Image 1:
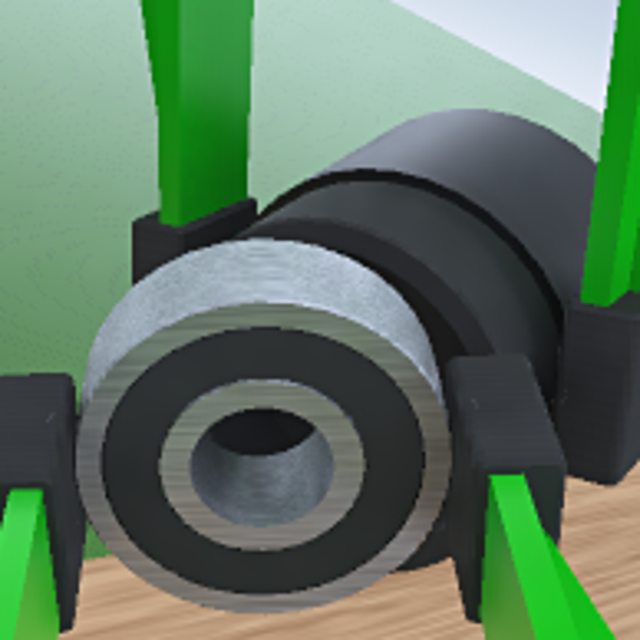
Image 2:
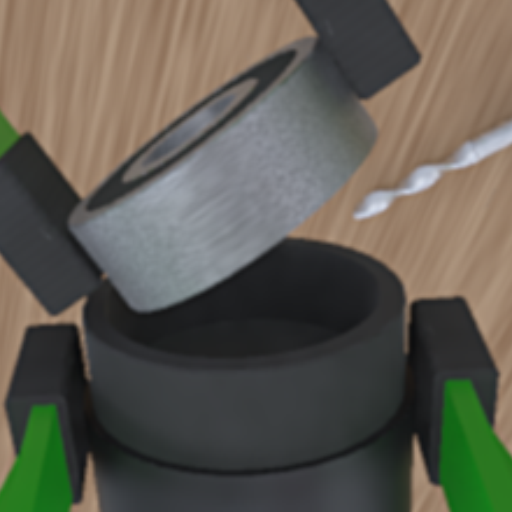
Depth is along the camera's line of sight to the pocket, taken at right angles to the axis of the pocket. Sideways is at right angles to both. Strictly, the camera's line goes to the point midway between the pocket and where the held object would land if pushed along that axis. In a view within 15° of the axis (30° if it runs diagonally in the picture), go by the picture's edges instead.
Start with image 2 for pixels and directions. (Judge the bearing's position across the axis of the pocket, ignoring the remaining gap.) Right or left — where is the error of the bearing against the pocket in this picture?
Right
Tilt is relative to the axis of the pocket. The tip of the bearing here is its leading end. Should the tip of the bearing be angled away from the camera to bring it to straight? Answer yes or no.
yes
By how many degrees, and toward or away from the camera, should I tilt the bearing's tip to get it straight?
5 degrees, away from the camera.
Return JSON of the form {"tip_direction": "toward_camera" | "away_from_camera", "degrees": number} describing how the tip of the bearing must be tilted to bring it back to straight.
{"tip_direction": "away_from_camera", "degrees": 5}
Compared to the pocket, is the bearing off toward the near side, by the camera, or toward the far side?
Toward the near side, 6.3 mm.
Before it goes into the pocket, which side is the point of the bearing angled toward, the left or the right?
It's angled toward the right.
